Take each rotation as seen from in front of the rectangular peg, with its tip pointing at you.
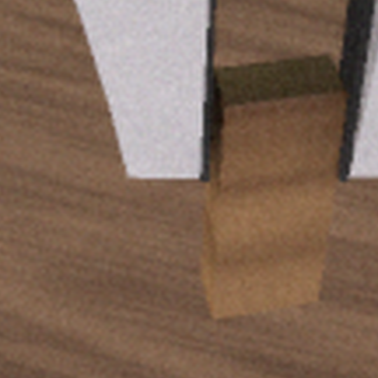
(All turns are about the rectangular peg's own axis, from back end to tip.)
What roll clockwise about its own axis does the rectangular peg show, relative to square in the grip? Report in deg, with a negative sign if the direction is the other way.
11
